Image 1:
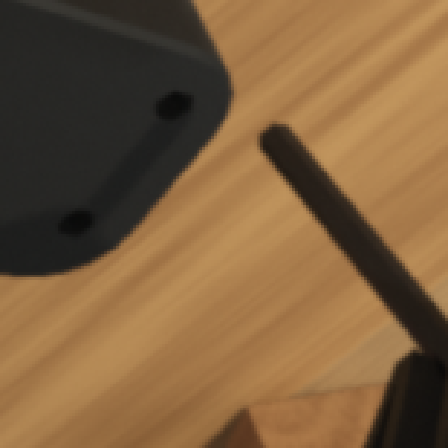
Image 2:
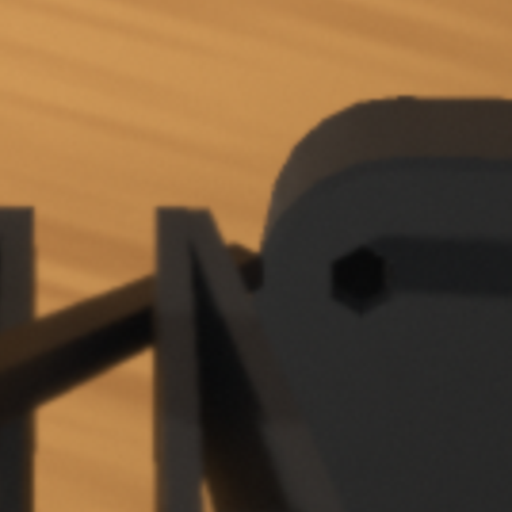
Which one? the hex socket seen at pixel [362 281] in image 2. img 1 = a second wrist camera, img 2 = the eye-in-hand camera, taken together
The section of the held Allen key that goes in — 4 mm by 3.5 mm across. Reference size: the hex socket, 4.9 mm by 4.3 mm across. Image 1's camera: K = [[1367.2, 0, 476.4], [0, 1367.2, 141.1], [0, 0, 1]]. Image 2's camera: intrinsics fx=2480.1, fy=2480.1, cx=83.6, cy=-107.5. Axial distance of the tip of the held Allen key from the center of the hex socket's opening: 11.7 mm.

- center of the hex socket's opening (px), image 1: (173, 107)
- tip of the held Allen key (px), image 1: (271, 134)
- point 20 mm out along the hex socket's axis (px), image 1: (234, 237)
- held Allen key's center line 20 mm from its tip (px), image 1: (372, 258)
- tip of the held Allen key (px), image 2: (238, 271)
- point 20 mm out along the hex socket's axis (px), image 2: (362, 344)
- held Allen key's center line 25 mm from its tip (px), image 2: (161, 306)
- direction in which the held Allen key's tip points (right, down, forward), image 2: [0.24, 0.07, 0.97]
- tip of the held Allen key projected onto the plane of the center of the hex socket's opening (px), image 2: (246, 239)
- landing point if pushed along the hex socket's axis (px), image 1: (234, 62)

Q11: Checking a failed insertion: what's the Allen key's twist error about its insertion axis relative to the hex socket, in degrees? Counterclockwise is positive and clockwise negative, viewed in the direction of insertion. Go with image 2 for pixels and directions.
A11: 6°

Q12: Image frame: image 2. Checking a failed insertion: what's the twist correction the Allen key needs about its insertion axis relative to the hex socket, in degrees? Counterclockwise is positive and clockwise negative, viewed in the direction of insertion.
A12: -6°

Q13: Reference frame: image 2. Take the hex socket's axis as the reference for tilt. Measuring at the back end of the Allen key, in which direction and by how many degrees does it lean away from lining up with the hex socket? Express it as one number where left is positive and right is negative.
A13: +7°

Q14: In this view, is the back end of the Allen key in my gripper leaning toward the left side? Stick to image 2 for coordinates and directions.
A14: Yes

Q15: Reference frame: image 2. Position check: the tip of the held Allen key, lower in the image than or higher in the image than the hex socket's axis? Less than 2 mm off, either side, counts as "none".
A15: higher

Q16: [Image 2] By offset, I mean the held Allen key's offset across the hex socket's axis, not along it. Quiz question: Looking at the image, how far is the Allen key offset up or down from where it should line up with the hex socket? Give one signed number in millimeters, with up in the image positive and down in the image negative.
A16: +3 mm

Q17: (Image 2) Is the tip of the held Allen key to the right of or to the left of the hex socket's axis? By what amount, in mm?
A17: left, 8 mm

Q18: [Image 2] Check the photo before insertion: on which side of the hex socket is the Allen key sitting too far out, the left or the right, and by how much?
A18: The left, 8 mm

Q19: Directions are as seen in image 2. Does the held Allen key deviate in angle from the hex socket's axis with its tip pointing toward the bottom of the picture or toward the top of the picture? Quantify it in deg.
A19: down, 6 deg

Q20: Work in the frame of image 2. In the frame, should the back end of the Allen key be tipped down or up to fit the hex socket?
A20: down

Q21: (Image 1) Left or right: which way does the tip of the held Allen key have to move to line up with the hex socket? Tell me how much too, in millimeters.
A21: left, 8 mm

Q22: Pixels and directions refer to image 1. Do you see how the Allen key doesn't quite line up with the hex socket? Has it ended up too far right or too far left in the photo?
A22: It's ended up too far right.
